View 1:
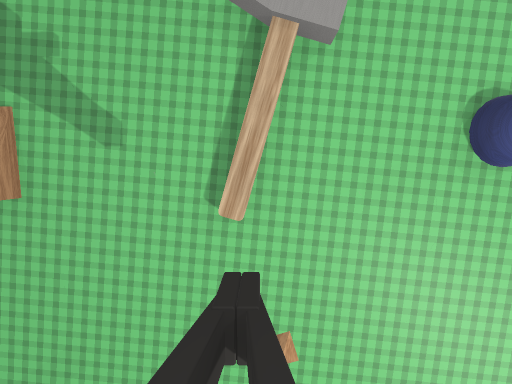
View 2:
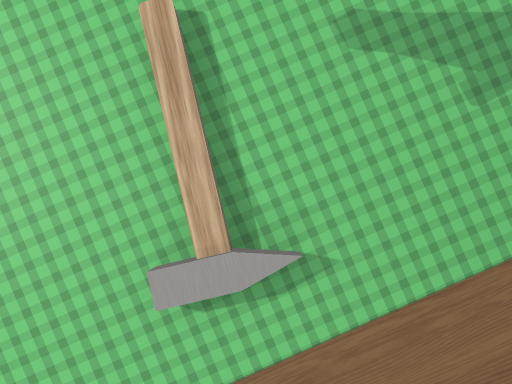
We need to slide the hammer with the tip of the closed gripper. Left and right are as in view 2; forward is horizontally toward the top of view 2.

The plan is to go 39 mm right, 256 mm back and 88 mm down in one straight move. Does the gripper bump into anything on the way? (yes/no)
no
